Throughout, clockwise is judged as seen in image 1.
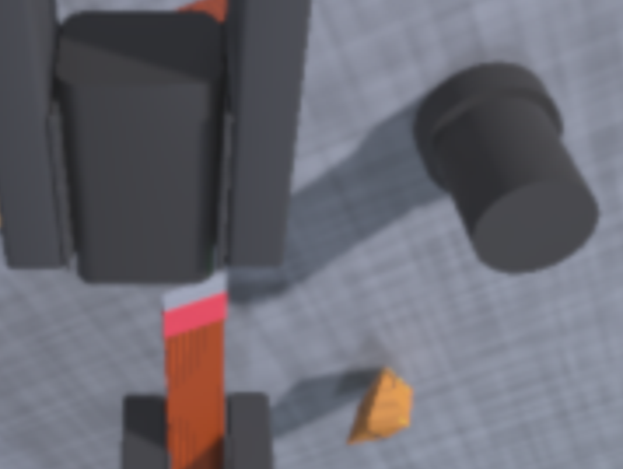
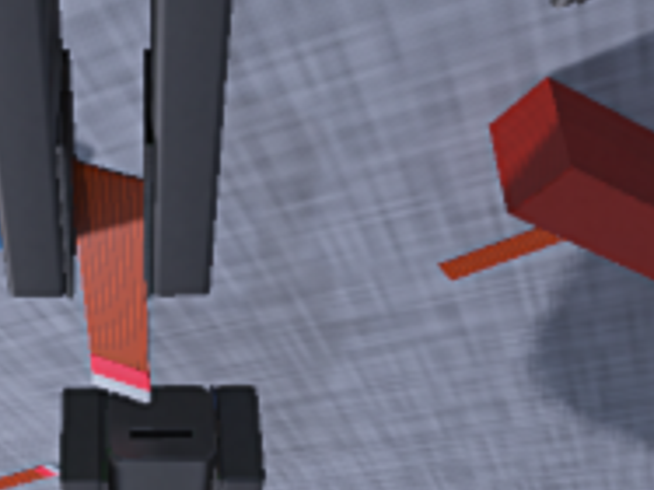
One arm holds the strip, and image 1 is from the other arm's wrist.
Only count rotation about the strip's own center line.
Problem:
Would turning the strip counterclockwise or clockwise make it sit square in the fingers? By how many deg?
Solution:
23° clockwise
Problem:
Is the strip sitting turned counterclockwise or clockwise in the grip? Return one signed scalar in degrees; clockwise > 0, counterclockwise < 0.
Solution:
-23
